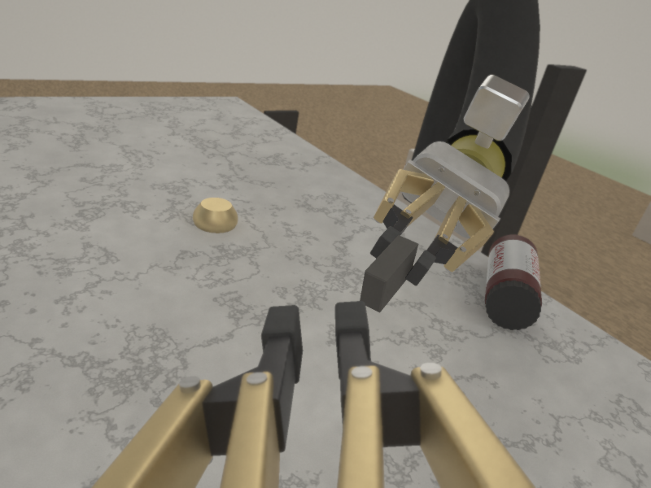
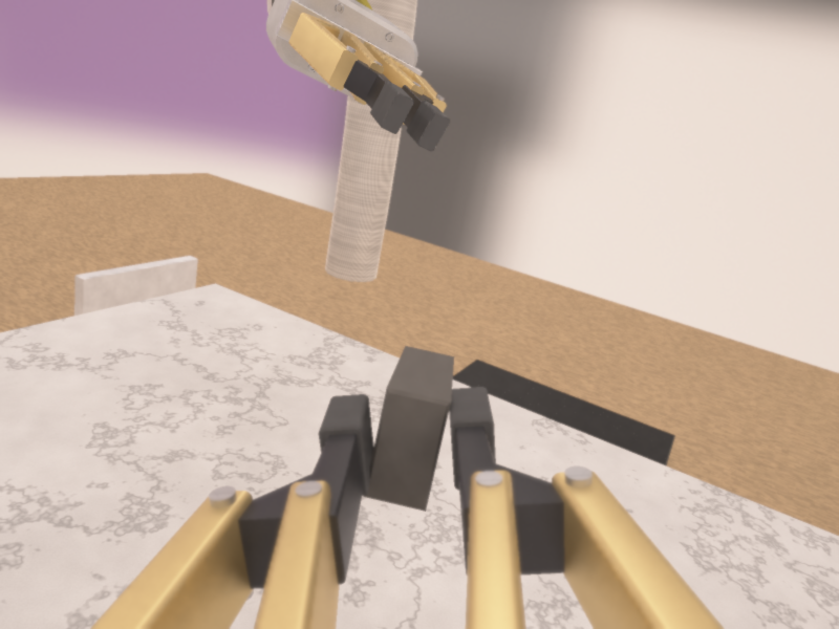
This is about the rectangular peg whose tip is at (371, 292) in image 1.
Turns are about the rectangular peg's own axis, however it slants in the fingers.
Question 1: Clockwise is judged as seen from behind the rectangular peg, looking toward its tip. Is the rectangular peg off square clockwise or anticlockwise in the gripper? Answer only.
clockwise
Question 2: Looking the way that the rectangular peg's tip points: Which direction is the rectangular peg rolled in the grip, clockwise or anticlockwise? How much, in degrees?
clockwise, 16°
